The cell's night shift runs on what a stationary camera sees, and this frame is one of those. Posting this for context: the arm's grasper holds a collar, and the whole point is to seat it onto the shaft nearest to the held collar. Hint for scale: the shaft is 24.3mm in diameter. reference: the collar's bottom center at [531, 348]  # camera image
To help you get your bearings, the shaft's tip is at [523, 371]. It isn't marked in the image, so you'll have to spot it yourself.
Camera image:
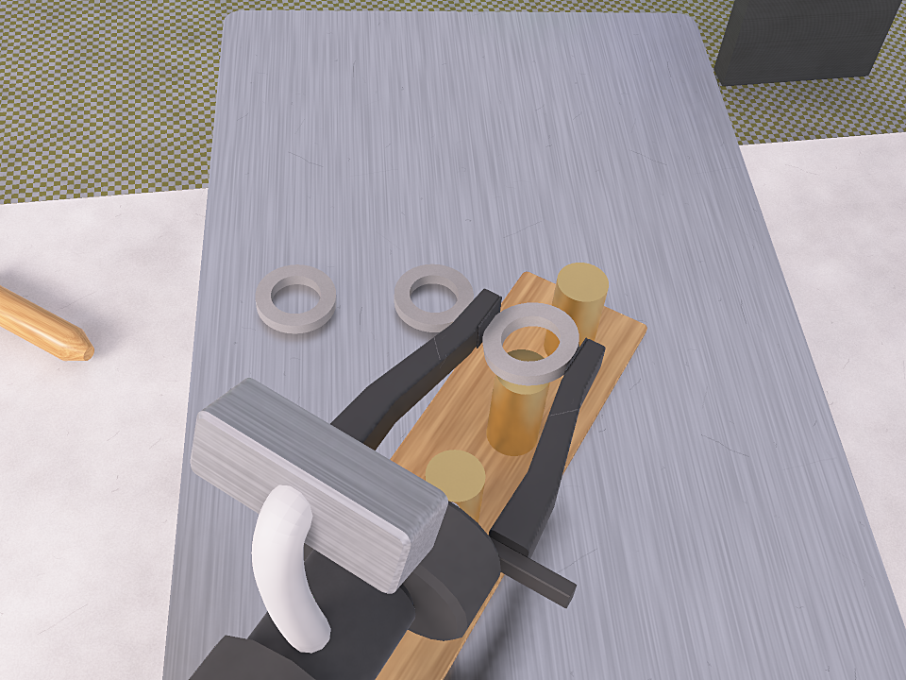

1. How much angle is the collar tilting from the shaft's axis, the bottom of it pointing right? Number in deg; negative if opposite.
10
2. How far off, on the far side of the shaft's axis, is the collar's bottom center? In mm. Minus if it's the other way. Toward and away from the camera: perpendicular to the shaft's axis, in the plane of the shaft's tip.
3.8
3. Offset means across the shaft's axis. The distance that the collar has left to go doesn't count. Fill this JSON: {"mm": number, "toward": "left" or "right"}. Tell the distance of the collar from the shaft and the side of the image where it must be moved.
{"mm": 1.4, "toward": "left"}
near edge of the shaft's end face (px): [519, 393]
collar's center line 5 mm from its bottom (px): [530, 340]
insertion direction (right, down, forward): [-0.06, 0.62, 0.79]
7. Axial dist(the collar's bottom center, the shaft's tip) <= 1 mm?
no
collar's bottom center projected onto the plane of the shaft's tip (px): [528, 365]
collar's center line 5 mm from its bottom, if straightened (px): [532, 341]
